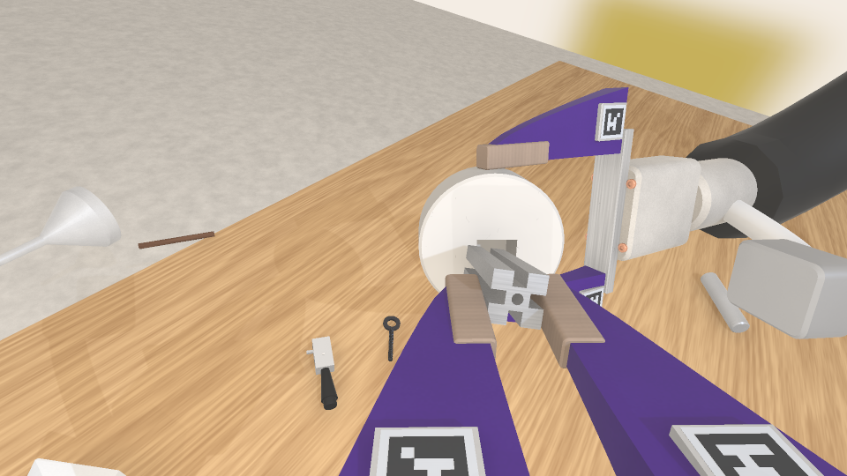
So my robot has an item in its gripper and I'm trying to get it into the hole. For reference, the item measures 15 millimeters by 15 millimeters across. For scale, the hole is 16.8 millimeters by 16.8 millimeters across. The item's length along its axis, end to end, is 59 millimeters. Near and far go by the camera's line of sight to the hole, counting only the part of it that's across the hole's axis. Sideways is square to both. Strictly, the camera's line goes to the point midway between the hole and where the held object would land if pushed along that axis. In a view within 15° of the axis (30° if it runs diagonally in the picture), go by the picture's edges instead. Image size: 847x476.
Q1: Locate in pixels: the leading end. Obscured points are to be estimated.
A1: (483, 265)
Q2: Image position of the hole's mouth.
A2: (496, 258)
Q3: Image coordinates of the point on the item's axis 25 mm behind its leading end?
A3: (494, 276)
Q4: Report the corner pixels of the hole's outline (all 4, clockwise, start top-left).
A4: (476, 239), (517, 239), (514, 277), (475, 277)
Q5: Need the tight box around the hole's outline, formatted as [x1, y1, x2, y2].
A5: [475, 239, 517, 277]
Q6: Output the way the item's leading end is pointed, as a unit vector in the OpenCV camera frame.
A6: [-0.01, -0.09, 1.00]
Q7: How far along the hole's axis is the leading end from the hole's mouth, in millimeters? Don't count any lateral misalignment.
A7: 4.1 mm
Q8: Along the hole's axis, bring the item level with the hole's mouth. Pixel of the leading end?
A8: (481, 261)
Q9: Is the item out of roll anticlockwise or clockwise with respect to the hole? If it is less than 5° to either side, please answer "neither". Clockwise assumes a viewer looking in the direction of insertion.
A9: Clockwise
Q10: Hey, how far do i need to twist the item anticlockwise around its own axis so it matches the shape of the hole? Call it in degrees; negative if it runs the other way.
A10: 8
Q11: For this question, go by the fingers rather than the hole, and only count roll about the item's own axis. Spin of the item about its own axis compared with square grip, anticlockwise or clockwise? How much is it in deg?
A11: 8° clockwise
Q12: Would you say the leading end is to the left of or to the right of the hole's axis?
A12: Left
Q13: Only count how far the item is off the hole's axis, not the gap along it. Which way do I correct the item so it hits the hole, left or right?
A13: right
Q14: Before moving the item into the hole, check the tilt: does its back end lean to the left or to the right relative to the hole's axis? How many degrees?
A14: 5° right
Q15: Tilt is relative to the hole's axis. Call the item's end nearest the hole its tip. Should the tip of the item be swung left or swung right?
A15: It should be swung right.
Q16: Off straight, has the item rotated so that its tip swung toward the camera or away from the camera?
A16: Away from the camera
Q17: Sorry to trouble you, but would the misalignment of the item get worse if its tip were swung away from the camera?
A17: Yes
